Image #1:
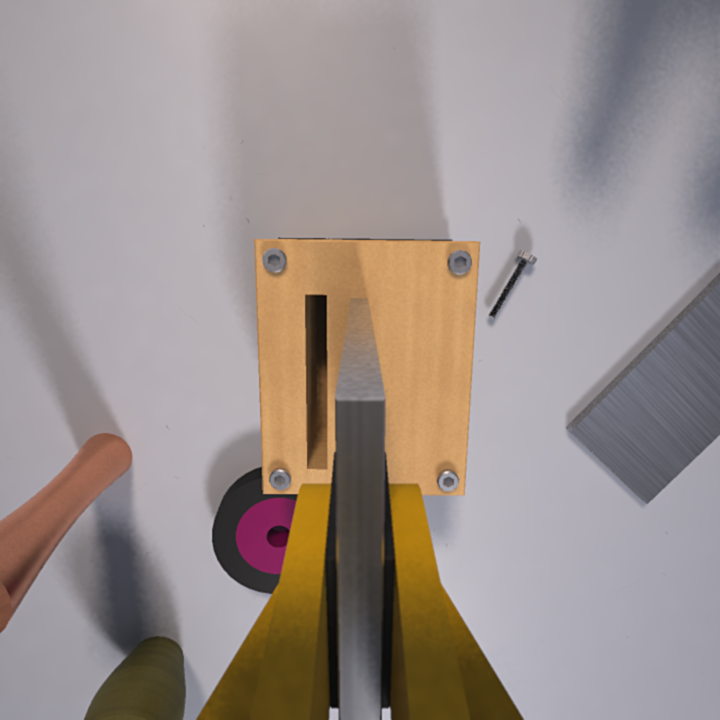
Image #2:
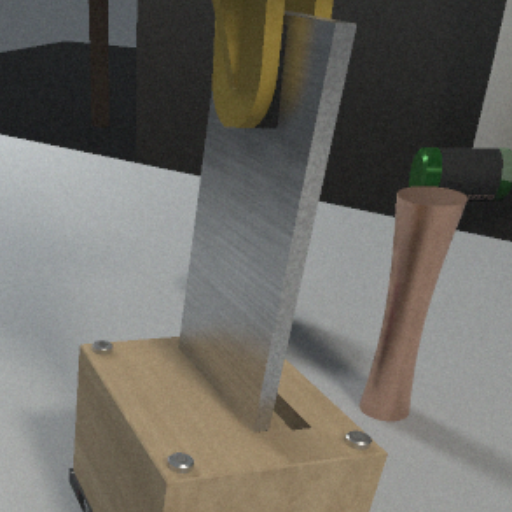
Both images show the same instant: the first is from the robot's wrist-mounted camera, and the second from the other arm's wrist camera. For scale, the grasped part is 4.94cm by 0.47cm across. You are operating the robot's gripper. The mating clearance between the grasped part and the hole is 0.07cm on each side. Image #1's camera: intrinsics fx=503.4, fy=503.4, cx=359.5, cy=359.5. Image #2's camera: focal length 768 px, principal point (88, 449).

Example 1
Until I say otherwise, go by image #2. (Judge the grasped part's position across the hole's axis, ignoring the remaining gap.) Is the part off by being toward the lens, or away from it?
Toward the lens, 6.1 mm.
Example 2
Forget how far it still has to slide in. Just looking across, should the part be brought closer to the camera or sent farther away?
farther away
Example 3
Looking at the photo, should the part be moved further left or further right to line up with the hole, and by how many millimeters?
Further right, 10.4 mm
